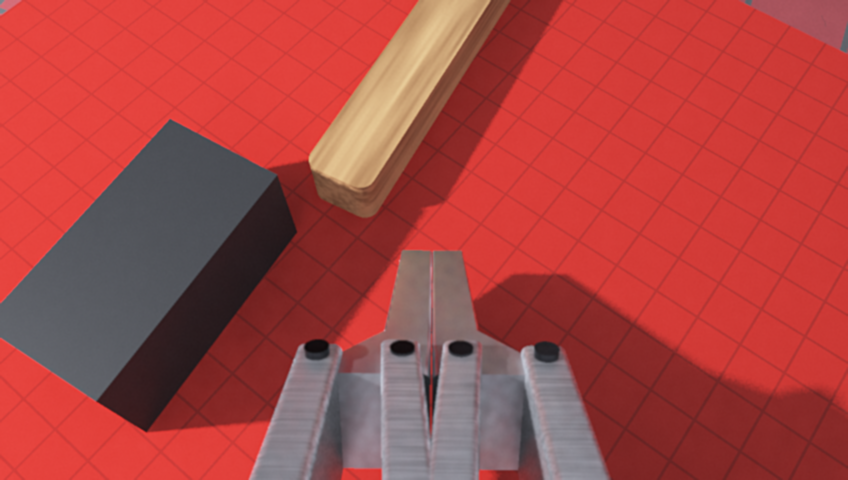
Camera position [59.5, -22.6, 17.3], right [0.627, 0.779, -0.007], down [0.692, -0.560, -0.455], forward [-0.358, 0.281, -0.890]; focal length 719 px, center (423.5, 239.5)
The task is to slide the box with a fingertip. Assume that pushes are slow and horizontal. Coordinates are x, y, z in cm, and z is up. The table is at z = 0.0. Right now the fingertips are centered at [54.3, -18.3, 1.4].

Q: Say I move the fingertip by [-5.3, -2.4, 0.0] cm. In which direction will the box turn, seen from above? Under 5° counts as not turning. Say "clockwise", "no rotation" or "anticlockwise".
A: anticlockwise

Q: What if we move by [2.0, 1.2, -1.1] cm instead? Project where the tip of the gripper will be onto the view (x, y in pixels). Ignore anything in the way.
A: [519, 338]
